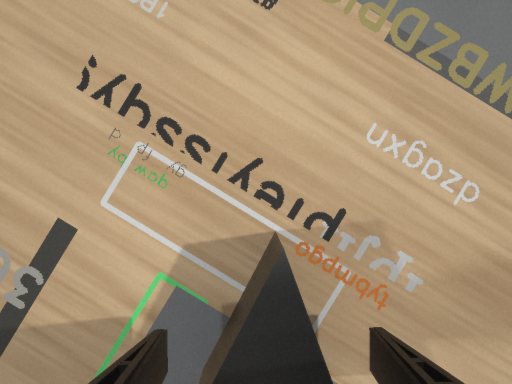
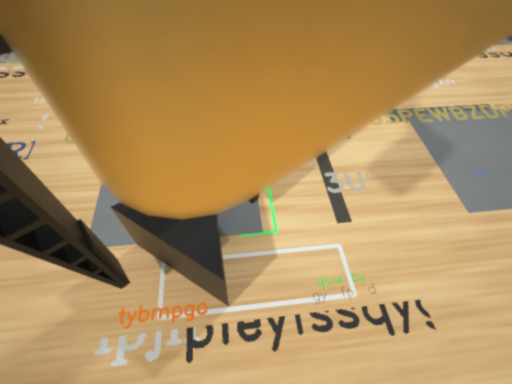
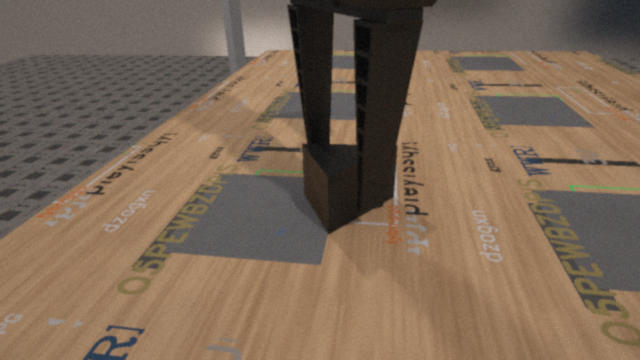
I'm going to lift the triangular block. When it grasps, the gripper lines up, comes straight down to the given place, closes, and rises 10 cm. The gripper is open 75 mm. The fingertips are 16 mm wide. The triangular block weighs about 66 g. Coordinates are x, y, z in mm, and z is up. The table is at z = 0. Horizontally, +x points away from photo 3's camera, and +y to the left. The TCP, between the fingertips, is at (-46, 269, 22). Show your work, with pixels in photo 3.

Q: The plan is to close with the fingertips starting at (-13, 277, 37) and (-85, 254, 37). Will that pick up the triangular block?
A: Open fingertips: (328, 142) and (370, 188)
Their height above the table: 37 mm
Way in: clear.
The fingers overlap it by 6 mm from their tips.
Width at the pads: 41 mm
Once gripped, the pads press on it about 25° from head-on.
Weight: about 66 g
Center of mass: (342, 181), 2 mm horizontally from the middle of where it's gripped
The pads can hold that.
Answer: Yes.
